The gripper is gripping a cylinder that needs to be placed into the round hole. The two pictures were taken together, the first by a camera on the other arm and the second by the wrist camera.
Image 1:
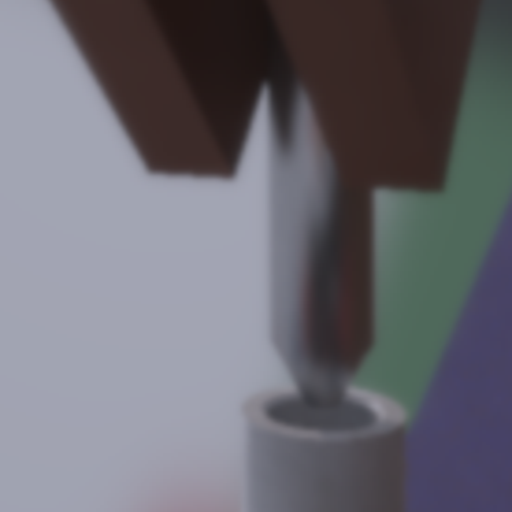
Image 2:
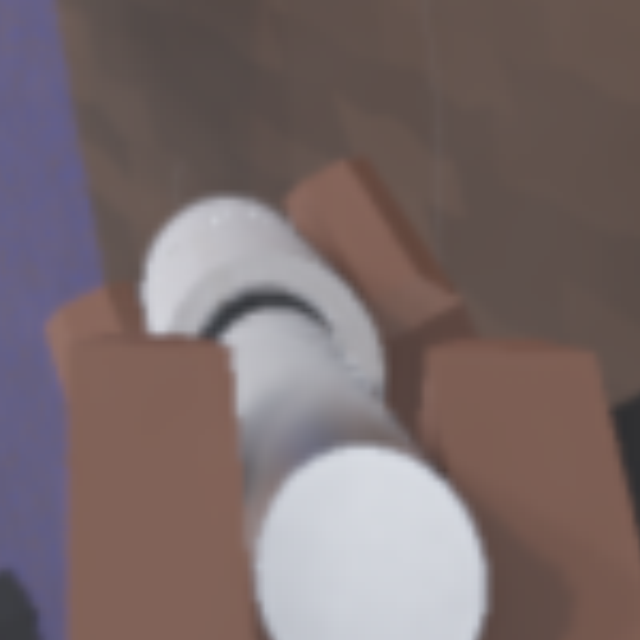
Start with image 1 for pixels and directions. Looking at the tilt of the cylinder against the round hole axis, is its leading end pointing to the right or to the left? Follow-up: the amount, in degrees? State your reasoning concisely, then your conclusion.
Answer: Leading end at (322, 402)
10 mm back along its center line: (321, 233)
If it were straight, that would be at (321, 233)
The difference has a component of 0.0 px to the right
At about 17.0 px/mm, that's 0.0 / 17.0 = 0.0 mm
Its tail end leans asin(0.0 / 10) = 0° that way
Final answer: 0°

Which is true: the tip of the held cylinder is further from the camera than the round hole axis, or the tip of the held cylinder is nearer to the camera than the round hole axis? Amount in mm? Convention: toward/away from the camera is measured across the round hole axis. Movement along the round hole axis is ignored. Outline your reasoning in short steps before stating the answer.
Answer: Leading end at (322, 402), round hole at (322, 410)
Gap along the axis ≈ 0.5 mm
Pushed straight in, it lands at (322, 410)
Its miss has a component of 0.5 px nearer to the camera
Scale that way ≈ 5.57 px/mm
Offset = 0.5 / 5.57 = 0.1 mm
Final answer: 0.1 mm nearer
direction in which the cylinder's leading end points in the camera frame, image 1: [0.00, 1.00, -0.01]
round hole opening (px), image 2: (272, 375)
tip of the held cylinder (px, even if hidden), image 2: (273, 379)
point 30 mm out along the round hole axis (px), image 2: (354, 541)
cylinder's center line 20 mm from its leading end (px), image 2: (321, 477)
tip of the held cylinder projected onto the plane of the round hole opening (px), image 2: (272, 377)
